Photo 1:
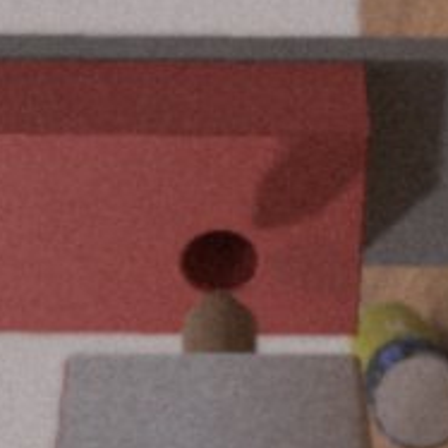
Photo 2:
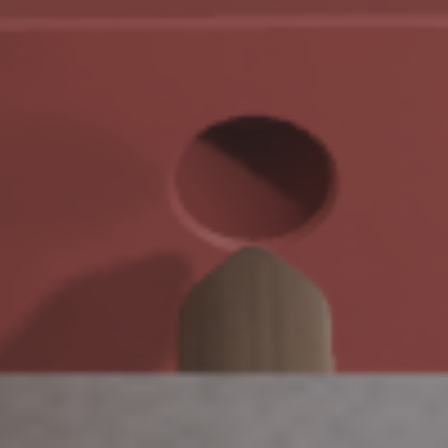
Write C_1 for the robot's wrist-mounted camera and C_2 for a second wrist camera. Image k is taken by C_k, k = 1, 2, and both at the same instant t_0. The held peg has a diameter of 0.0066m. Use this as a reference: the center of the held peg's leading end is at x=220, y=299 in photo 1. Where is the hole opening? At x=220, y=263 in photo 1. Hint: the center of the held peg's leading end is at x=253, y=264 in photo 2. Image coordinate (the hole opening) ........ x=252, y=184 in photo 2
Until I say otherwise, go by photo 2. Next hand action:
It's lined up and straight, so slide it straight in.
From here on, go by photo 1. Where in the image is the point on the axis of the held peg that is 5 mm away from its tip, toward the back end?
x=220, y=334
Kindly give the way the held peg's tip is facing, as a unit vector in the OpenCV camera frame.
[0.02, -0.55, 0.83]
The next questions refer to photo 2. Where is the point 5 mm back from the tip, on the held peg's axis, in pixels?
x=254, y=336
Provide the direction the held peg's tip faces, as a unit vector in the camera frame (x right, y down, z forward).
[-0.02, -0.55, 0.84]
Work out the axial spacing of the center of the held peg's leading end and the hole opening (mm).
6 mm
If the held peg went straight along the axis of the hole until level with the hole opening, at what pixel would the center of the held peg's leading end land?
x=251, y=187
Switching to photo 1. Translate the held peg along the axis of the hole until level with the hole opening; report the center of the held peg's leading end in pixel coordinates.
x=221, y=261
